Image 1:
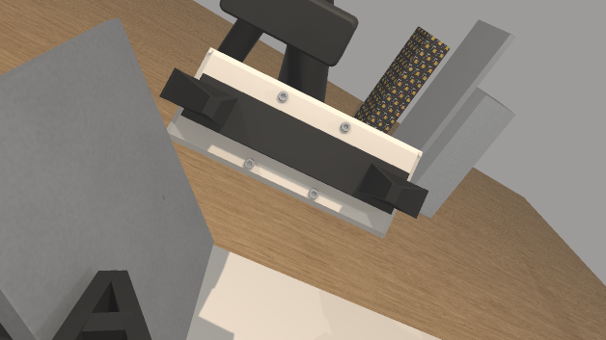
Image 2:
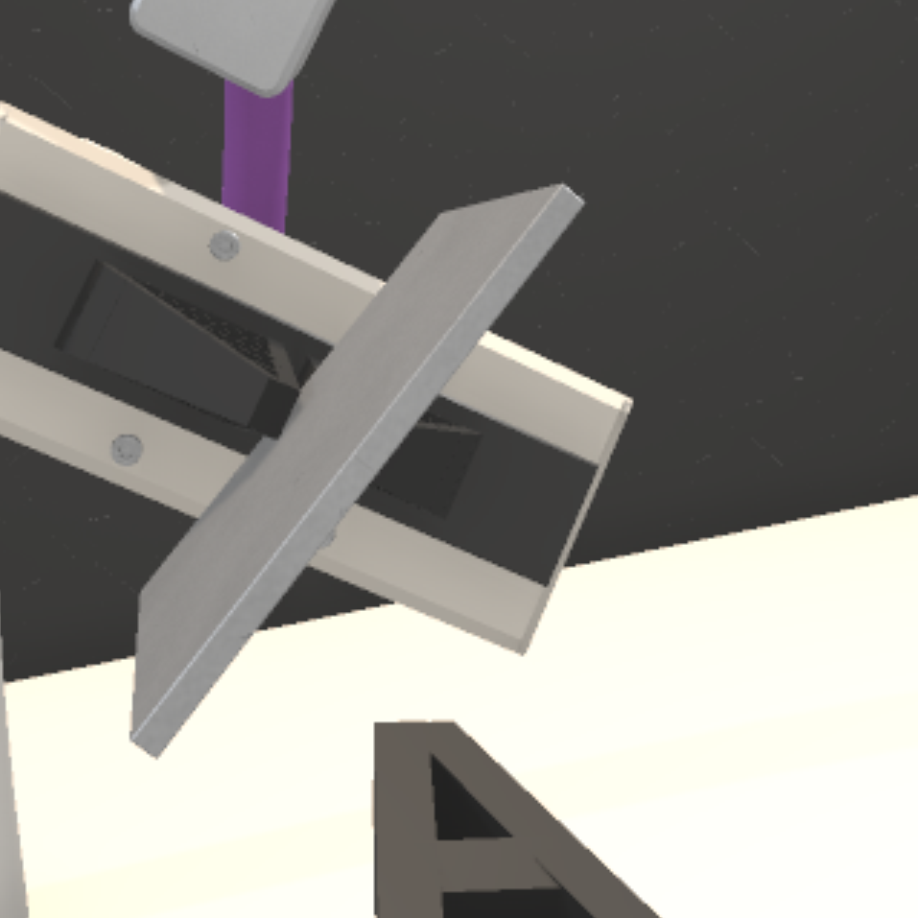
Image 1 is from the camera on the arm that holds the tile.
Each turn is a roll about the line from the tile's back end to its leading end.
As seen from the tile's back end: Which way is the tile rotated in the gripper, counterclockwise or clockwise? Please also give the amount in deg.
Counterclockwise, 14°

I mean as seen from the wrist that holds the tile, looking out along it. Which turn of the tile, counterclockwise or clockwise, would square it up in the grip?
Clockwise
